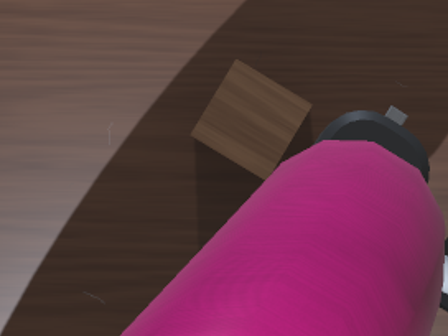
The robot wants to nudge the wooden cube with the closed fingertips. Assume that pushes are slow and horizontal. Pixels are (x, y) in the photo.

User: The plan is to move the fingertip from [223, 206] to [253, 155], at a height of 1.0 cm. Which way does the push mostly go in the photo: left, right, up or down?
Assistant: up

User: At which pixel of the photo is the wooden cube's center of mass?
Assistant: [251, 121]

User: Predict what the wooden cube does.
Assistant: It slides, and turns counterclockwise by about 5° (seen from above).
